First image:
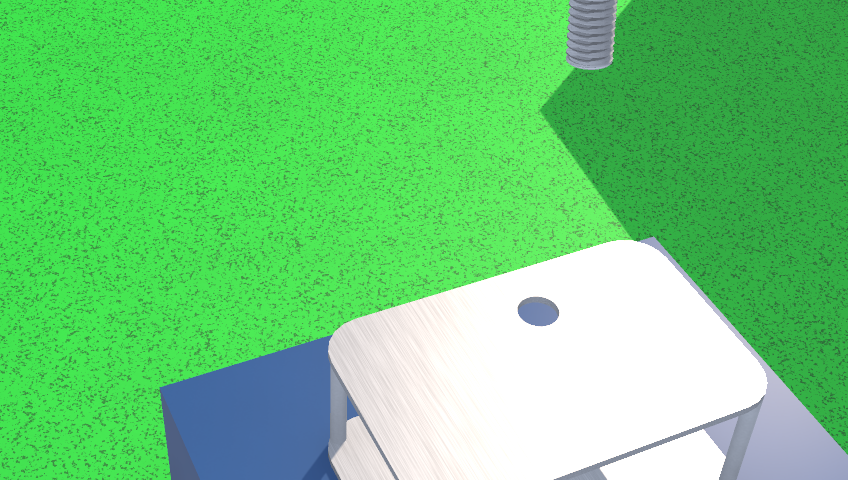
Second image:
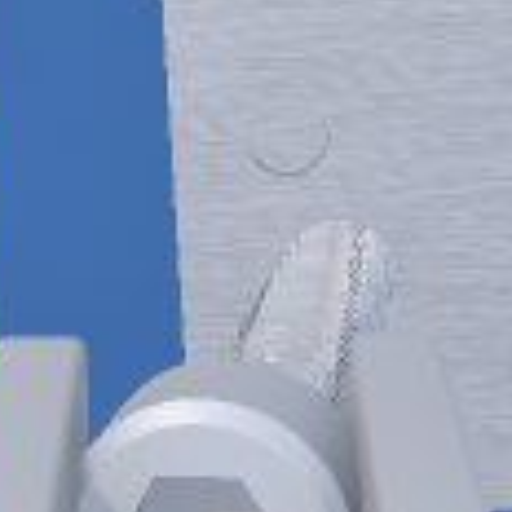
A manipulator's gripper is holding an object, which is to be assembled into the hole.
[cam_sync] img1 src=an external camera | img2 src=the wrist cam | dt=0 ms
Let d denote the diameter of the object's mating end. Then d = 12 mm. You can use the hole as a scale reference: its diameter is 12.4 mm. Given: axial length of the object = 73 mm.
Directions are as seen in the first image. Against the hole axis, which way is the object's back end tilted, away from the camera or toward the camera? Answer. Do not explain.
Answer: Away

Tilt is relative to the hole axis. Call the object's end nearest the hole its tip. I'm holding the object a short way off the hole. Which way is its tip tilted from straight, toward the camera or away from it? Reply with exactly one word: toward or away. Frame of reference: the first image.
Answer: toward

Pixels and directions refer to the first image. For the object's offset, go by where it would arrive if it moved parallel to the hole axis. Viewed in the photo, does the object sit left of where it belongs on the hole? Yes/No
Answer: No

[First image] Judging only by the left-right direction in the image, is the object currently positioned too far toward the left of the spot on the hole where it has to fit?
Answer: No

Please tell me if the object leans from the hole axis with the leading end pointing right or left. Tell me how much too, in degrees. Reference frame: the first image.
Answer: Right, 5°

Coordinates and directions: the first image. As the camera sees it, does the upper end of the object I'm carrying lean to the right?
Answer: No

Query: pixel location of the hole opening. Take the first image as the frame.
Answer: (538, 311)

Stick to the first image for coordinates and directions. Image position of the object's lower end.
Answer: (589, 60)

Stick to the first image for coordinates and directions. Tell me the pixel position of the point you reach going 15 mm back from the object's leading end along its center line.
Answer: (593, 3)

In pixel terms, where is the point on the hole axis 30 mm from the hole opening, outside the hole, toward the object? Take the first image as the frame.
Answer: (549, 234)

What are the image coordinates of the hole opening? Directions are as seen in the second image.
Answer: (288, 137)

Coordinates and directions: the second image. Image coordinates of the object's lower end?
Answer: (341, 273)

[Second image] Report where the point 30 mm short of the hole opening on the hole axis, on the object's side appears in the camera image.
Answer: (297, 178)

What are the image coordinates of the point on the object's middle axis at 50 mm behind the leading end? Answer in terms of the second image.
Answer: (261, 431)

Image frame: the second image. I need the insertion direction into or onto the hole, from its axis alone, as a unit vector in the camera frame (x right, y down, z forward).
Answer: [-0.01, -0.22, 0.98]

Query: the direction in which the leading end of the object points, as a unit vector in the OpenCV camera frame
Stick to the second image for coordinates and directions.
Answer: [0.18, -0.19, 0.97]

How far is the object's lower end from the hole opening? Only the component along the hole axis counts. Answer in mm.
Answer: 88.5 mm

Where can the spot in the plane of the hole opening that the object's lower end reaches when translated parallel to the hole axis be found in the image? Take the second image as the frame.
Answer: (299, 121)

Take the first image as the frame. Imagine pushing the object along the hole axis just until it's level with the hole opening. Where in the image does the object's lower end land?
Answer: (548, 312)

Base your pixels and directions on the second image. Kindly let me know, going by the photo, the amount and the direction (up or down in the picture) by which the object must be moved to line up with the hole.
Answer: Down, 2.6 mm
